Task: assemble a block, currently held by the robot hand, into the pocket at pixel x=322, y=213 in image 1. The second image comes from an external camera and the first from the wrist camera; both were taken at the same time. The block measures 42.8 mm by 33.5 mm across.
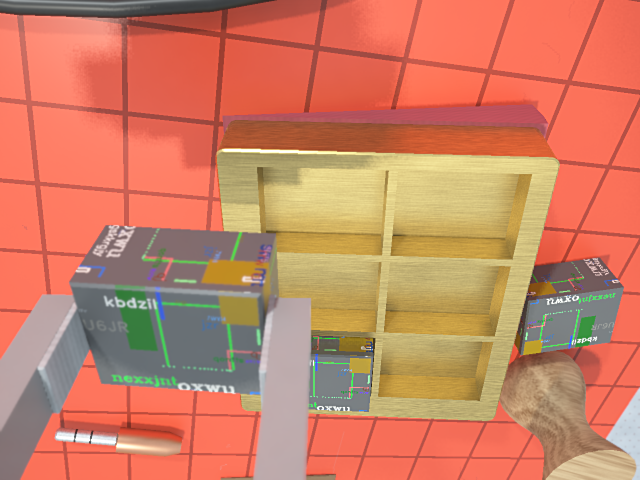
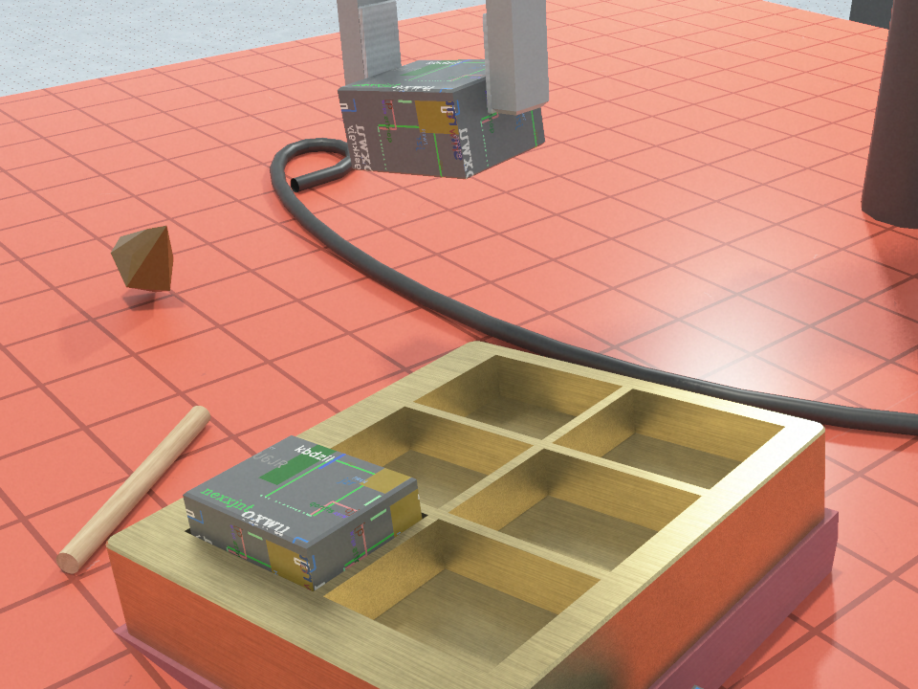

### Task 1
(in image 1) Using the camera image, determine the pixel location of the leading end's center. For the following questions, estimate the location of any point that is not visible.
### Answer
(198, 279)
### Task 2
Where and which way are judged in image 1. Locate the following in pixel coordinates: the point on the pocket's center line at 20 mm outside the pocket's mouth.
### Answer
(319, 245)
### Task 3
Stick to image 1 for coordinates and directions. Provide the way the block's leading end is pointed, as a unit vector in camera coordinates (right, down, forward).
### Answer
[0.08, -0.59, 0.80]
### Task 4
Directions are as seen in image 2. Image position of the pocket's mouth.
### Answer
(517, 394)
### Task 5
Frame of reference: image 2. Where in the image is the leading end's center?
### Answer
(448, 157)
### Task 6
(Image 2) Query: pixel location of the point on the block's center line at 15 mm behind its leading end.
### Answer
(439, 104)
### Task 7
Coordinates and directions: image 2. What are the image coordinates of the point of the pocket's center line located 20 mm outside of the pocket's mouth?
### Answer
(510, 326)
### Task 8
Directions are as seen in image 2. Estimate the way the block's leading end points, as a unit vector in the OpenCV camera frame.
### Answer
[0.15, 0.91, 0.38]
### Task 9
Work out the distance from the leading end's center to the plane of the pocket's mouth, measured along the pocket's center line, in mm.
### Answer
59.3
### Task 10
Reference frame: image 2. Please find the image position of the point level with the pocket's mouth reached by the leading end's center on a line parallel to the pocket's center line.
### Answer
(470, 352)
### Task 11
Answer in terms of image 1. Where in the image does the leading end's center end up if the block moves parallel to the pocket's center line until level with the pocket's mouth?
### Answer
(235, 172)
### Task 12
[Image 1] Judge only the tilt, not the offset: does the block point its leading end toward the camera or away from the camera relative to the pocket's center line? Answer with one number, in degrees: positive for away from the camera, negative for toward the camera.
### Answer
-2
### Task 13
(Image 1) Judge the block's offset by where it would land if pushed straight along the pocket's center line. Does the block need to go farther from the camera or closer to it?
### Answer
Farther from the camera, by 8.8 mm.
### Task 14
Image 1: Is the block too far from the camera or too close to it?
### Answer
Too close to the camera, by 8.8 mm.
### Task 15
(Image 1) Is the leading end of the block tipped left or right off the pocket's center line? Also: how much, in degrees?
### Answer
2° right
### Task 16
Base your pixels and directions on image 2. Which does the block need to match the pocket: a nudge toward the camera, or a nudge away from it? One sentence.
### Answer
It needs a nudge toward the camera.
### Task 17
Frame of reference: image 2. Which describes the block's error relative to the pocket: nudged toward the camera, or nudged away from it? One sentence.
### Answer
It's nudged away from the camera.
